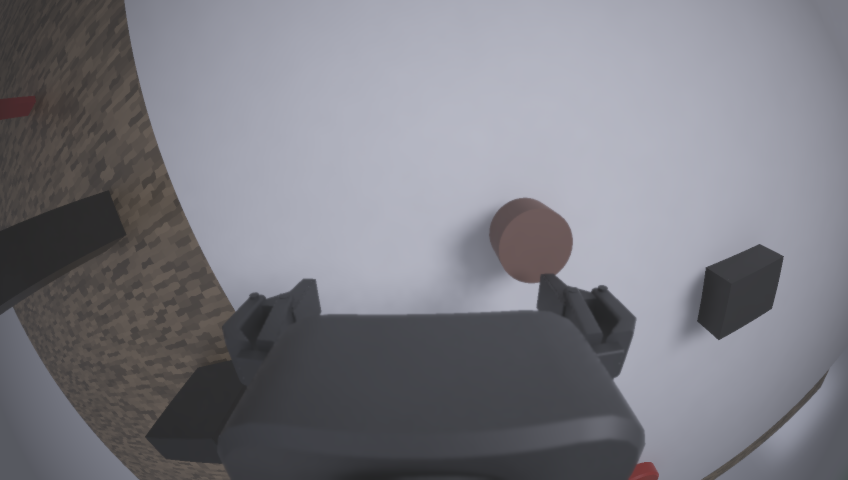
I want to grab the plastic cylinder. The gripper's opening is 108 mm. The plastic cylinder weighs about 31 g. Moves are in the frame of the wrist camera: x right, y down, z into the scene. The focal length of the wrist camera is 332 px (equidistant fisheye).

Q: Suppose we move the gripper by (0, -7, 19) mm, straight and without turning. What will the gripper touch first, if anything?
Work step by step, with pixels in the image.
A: Path of the gripper's tip: (428, 295) to (428, 277)
Height above the table: 40 mm to 19 mm
After 13 mm, a finger hits the plastic cylinder at (532, 264).
Answer: The plastic cylinder

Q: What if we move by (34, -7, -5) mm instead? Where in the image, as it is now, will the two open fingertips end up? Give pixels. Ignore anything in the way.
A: (384, 285) and (602, 276)
